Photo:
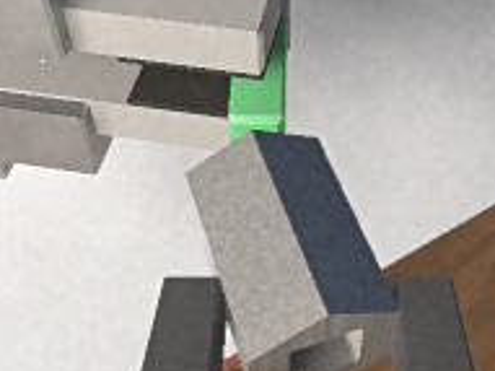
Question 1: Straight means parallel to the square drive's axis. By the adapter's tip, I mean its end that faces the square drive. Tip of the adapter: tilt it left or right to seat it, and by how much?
Right by 20.0°

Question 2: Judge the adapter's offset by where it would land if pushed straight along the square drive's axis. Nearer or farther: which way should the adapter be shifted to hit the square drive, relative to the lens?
Farther

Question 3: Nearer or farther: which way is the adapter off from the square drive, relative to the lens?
Nearer
